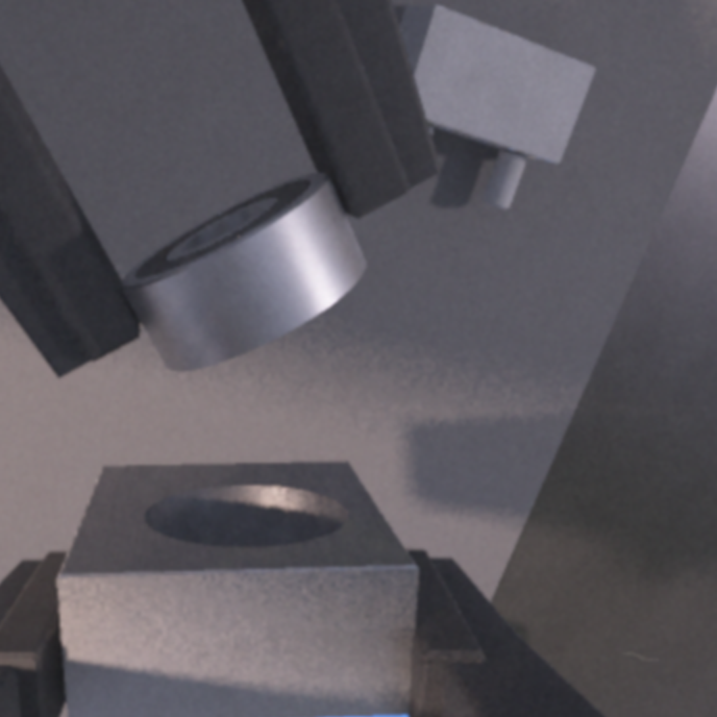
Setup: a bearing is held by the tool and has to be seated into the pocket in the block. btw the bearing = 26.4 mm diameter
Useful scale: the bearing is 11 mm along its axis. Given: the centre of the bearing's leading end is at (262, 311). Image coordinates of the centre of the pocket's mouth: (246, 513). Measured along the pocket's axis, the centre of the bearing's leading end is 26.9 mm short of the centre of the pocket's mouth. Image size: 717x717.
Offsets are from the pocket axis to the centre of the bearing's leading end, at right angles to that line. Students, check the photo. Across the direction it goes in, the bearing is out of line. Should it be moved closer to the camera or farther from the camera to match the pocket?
Farther
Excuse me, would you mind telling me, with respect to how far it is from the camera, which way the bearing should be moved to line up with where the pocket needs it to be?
Farther from the camera
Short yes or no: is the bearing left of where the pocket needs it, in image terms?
No
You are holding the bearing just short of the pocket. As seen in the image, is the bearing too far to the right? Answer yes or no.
Yes
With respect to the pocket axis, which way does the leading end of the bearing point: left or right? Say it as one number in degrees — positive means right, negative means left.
26
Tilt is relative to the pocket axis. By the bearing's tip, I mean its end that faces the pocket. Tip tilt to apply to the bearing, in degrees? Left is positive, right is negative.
+26°
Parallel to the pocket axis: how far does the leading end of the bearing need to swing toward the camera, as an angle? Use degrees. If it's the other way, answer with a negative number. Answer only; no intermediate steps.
10
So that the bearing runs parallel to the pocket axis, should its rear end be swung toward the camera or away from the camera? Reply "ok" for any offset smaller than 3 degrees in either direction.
away
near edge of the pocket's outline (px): (245, 547)
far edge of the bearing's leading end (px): (254, 289)
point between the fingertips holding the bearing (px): (241, 270)
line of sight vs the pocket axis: 73 degrees
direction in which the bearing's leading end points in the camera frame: [0.45, 0.79, 0.42]
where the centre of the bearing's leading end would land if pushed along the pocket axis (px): (263, 527)
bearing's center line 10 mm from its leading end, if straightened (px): (262, 222)
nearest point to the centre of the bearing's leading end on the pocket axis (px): (244, 307)
